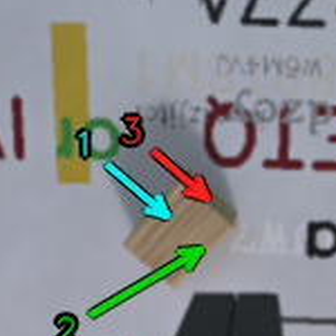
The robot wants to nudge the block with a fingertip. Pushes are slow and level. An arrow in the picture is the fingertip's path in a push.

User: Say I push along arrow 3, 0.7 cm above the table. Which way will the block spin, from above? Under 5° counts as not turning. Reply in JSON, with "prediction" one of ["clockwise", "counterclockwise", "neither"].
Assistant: {"prediction": "clockwise"}
